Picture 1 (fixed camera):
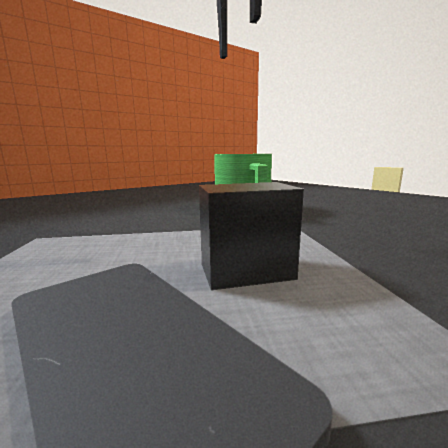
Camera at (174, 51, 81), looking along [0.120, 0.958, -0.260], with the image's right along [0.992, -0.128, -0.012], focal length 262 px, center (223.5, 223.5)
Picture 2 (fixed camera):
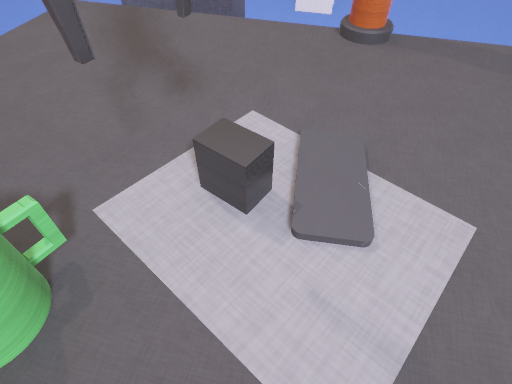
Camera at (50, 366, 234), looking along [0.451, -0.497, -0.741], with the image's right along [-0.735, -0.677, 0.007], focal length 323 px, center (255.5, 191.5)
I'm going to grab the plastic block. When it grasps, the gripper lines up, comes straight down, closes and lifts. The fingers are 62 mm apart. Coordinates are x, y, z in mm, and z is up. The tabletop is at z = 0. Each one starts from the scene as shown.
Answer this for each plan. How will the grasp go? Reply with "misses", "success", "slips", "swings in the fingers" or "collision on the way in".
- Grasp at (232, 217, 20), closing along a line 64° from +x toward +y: slips
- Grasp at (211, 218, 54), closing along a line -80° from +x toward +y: success
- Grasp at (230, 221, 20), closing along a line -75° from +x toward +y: success
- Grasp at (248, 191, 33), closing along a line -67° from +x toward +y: collision on the way in
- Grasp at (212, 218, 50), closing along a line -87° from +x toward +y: success
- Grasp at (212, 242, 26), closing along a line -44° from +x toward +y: collision on the way in
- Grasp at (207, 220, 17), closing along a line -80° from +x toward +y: success
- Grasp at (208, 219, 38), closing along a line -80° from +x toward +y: success
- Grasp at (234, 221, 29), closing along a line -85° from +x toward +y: success
